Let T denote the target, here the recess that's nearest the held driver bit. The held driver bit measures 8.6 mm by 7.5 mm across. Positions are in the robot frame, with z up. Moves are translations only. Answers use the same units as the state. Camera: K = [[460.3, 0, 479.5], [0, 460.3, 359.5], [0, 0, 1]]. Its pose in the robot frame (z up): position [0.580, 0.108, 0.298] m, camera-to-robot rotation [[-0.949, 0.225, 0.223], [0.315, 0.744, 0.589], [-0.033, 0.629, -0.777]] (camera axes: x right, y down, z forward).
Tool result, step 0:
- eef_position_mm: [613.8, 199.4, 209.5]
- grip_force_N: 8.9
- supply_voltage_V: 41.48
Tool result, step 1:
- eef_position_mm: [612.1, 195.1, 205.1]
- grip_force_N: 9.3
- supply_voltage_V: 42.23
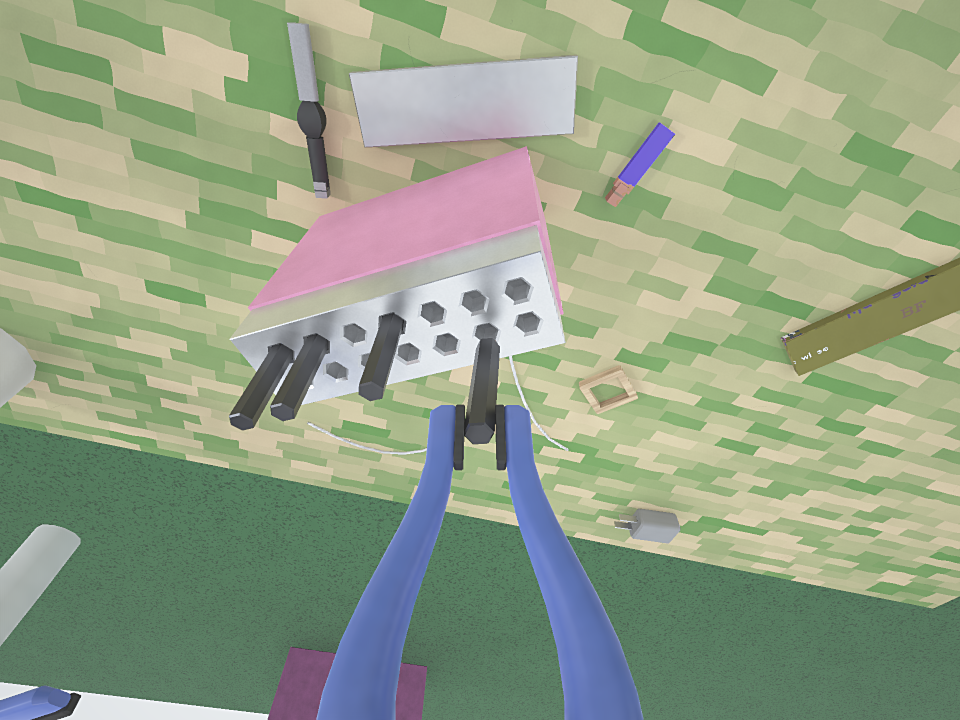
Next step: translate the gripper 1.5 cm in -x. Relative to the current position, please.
[-15.0, 0.0, 0.0]
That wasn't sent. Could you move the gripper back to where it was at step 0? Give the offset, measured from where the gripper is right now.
[1.7, 4.3, 4.4]
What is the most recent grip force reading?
9.3 N
